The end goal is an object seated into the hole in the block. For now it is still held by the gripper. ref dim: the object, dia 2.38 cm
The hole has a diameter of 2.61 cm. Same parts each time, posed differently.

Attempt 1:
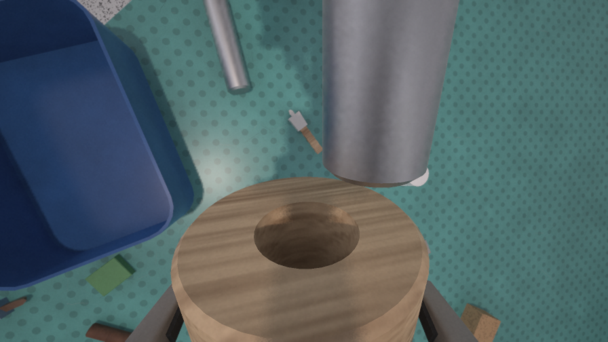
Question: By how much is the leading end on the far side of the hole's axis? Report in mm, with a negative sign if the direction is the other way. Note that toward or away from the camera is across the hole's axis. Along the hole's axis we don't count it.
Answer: 6.9
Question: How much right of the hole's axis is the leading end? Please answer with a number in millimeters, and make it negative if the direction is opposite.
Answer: 15.4
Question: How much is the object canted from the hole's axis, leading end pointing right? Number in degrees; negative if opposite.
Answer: 0
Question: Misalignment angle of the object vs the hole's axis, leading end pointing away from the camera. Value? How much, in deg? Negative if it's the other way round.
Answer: 0
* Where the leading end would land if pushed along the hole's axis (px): x=366, y=216
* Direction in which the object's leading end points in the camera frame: [0.03, 0.92, 0.39]
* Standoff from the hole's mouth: 13.7 mm

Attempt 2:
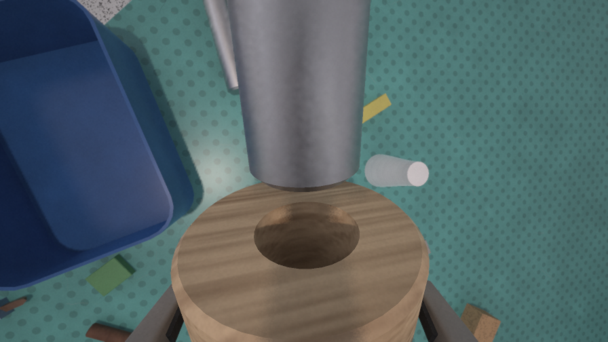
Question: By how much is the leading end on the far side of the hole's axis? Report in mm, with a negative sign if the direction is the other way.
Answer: 0.0
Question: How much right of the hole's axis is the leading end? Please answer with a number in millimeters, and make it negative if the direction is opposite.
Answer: 0.0
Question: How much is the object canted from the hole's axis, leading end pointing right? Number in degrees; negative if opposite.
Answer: 0
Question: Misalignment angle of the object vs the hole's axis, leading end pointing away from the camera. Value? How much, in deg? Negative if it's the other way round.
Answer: 0
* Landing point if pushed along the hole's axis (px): x=306, y=228
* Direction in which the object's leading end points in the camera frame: [0.03, 0.92, 0.39]
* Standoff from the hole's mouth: 15.6 mm

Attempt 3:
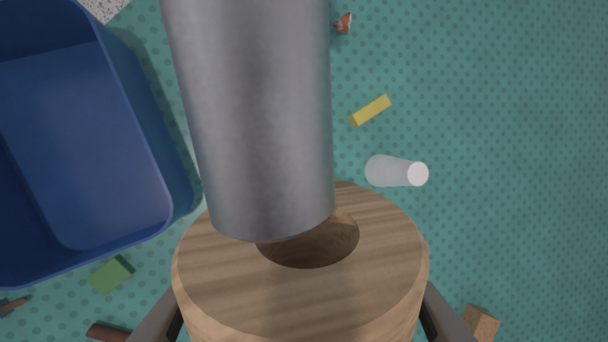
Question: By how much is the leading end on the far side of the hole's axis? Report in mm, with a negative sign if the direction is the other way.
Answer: -7.9
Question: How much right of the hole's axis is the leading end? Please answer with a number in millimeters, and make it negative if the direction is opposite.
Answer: -6.6
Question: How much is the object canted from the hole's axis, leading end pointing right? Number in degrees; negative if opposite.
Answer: 2
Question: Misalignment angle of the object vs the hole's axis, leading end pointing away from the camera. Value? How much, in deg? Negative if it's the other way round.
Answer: -4
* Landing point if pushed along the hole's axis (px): x=279, y=253
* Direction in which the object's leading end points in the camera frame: [0.08, 0.94, 0.32]
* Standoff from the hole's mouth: 10.5 mm
